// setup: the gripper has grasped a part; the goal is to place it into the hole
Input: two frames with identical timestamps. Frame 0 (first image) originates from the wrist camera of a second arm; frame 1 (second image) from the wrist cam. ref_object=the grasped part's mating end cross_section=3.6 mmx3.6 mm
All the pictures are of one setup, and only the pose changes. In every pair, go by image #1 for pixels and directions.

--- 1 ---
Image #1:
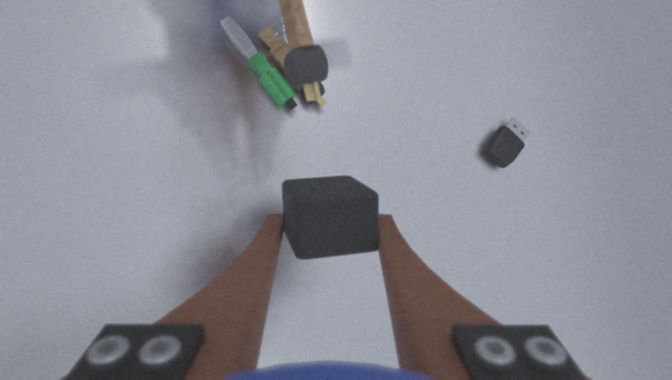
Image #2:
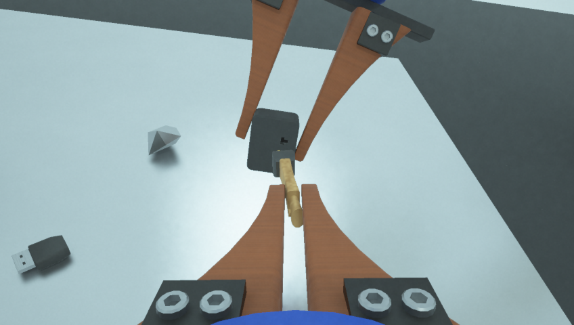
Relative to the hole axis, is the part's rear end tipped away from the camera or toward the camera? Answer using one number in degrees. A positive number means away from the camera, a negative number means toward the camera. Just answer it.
5.9
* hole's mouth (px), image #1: (310, 189)
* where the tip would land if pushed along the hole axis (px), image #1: (316, 190)

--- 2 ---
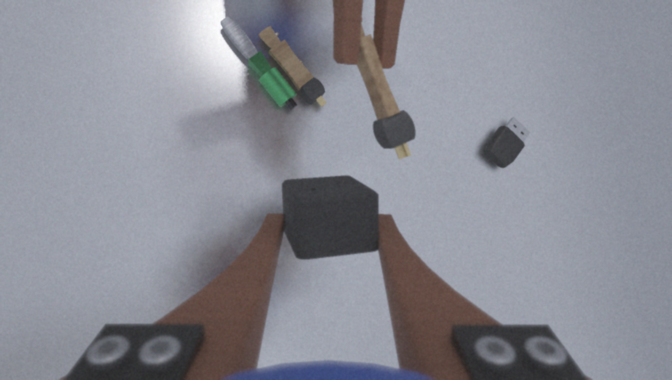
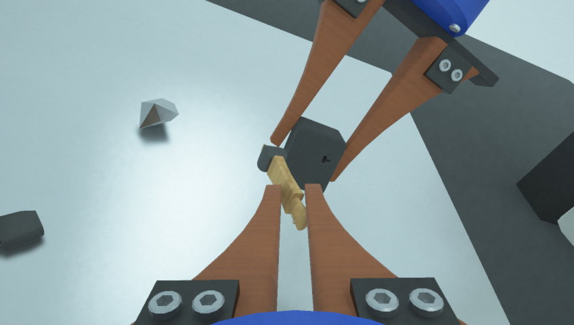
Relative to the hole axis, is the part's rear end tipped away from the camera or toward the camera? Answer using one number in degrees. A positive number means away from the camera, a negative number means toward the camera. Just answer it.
0.4
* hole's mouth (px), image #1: (310, 189)
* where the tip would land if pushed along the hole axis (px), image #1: (404, 180)

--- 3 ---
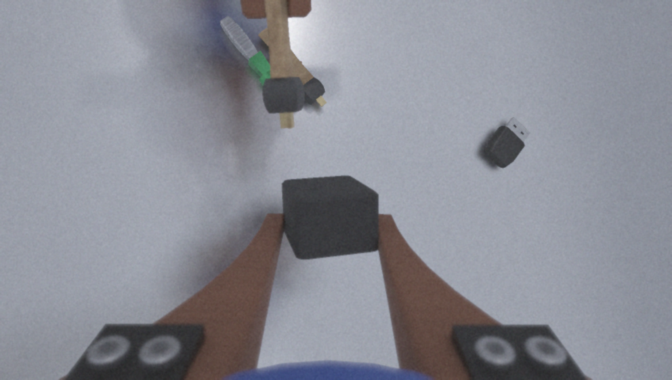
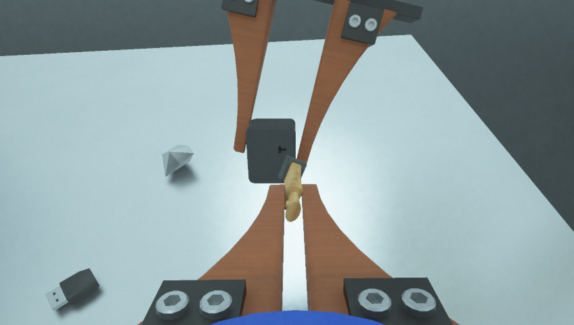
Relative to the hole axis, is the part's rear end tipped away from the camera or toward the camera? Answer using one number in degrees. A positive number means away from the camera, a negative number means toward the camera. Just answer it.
-1.6
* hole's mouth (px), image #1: (310, 189)
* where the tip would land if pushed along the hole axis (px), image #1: (290, 190)
